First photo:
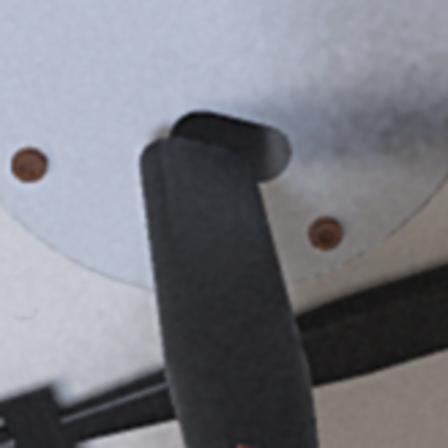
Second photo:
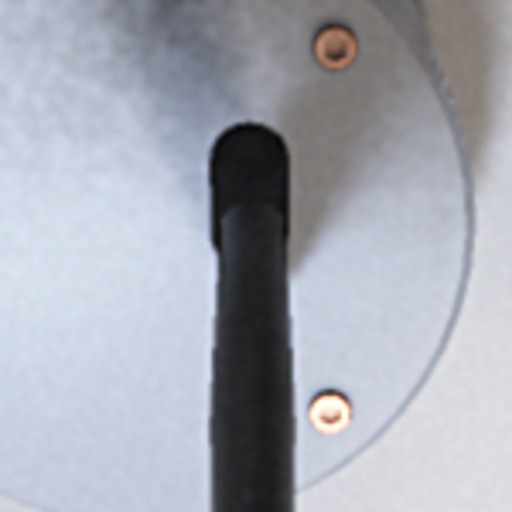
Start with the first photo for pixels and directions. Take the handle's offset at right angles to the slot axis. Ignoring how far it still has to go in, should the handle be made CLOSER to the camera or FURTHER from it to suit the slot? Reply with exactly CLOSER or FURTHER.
FURTHER

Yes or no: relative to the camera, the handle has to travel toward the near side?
No

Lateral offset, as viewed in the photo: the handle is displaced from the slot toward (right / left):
Left
